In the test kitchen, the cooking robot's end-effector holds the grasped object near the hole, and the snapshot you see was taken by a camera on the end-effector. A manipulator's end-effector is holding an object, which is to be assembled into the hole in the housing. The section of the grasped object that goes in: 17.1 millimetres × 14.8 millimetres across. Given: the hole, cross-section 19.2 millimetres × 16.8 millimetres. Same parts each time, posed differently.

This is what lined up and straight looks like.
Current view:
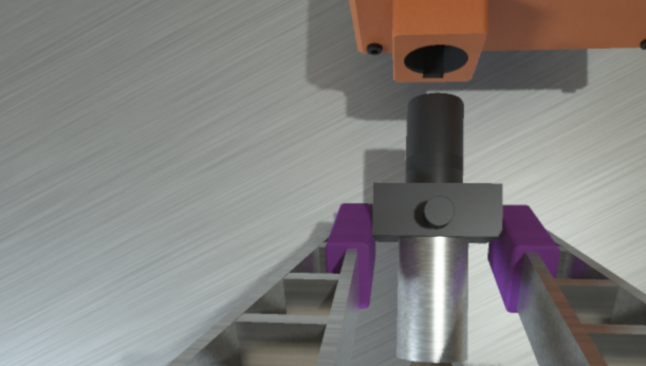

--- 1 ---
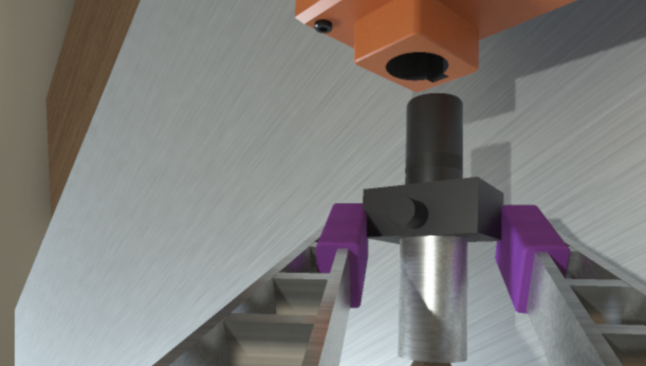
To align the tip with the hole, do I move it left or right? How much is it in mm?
5 mm left
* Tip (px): (434, 103)
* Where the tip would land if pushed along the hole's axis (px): (435, 64)

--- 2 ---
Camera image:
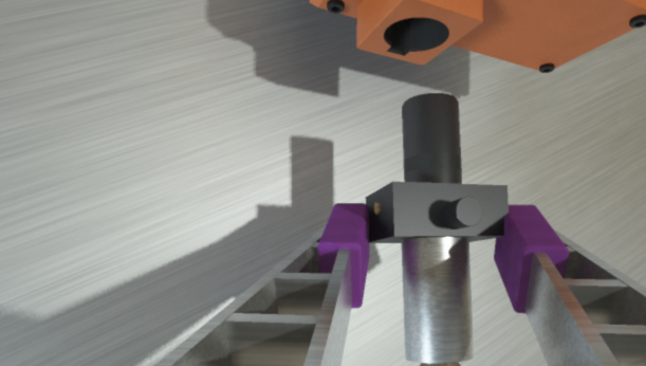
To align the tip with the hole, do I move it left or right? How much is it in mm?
4 mm left
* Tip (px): (429, 103)
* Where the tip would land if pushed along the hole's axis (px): (430, 41)

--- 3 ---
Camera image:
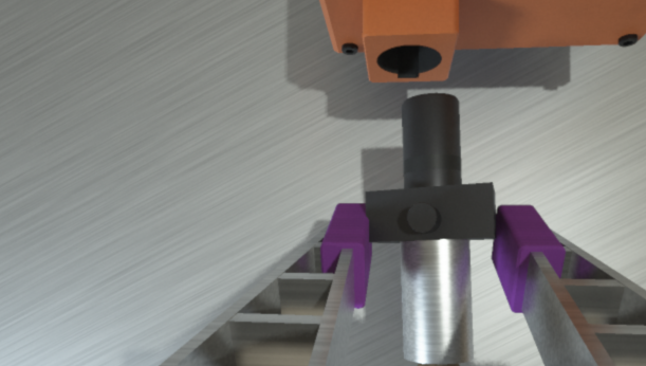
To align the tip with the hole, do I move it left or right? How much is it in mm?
5 mm left
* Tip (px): (430, 102)
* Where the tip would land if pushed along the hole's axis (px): (430, 60)
